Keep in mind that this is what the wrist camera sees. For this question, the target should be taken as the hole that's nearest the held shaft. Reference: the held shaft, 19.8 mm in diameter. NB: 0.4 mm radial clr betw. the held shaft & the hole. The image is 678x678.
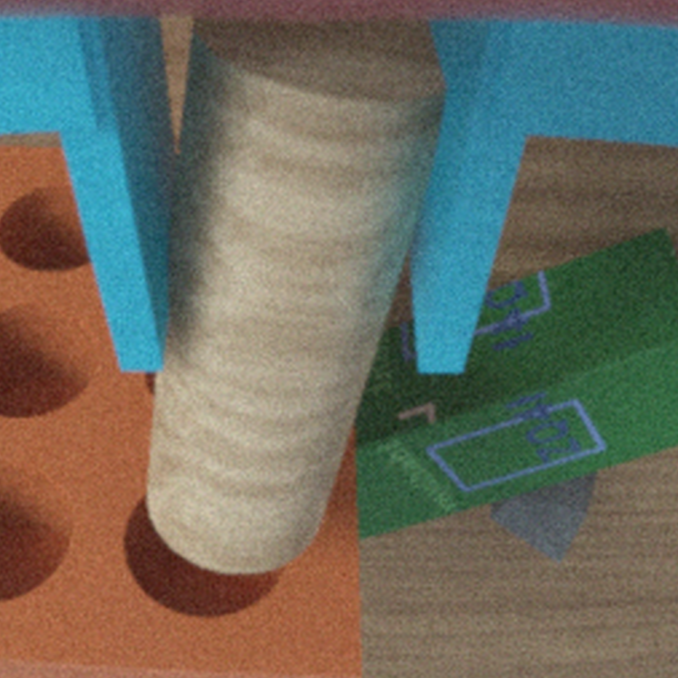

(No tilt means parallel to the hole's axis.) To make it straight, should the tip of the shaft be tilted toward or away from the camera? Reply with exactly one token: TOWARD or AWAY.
AWAY
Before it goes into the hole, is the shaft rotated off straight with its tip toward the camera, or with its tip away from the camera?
It's rotated with its tip toward the camera.
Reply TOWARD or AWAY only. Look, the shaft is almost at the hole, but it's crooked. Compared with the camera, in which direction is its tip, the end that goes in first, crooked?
TOWARD
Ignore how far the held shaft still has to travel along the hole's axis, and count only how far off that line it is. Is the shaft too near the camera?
Yes
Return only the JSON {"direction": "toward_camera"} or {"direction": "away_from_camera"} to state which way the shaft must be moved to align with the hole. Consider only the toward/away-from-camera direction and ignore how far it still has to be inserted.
{"direction": "away_from_camera"}
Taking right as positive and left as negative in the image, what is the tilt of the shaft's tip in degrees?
-5°
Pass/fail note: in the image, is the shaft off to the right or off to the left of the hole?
Off to the right
